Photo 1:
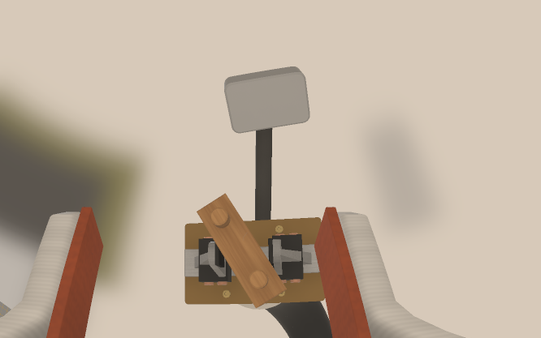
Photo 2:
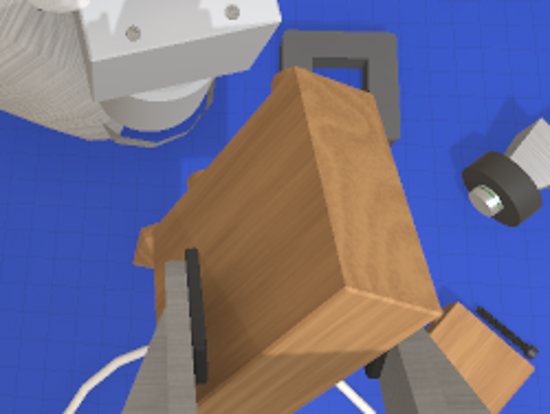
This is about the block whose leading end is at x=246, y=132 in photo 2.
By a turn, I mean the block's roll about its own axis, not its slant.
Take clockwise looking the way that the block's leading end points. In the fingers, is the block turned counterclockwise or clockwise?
Clockwise
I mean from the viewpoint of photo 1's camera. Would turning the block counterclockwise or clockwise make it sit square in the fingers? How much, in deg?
31° clockwise
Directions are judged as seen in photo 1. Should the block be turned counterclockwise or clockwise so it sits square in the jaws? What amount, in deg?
31° clockwise
